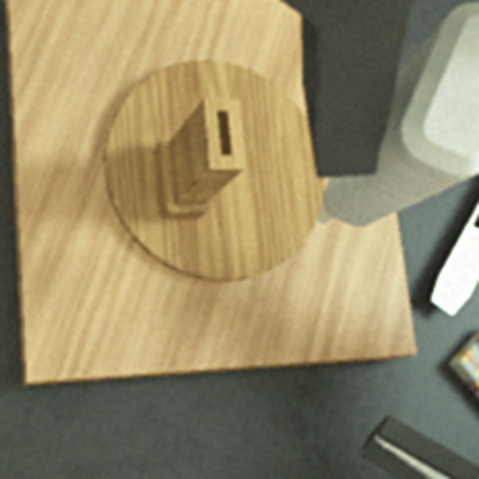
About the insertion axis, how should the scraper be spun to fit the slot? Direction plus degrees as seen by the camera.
CCW 27°
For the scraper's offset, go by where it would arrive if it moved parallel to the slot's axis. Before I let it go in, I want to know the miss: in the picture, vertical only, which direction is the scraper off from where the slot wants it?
Down
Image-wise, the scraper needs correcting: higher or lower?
Higher
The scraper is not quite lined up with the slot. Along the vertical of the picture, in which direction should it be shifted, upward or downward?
Upward
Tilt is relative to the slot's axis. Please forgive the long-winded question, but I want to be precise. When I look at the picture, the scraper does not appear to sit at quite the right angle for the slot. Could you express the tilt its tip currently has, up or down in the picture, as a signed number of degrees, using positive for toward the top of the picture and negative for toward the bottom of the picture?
+10°
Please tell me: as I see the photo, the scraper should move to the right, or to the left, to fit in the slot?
To the left
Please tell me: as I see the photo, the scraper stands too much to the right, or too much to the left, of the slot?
Too much to the right
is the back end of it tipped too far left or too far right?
left
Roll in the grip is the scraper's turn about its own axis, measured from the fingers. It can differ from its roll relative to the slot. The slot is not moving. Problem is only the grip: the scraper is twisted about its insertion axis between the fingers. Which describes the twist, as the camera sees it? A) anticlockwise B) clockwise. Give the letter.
B
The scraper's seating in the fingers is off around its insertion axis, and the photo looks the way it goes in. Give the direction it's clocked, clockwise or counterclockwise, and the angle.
clockwise, 27°
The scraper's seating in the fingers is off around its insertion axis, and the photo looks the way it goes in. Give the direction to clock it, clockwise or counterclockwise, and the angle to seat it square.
counterclockwise, 27°
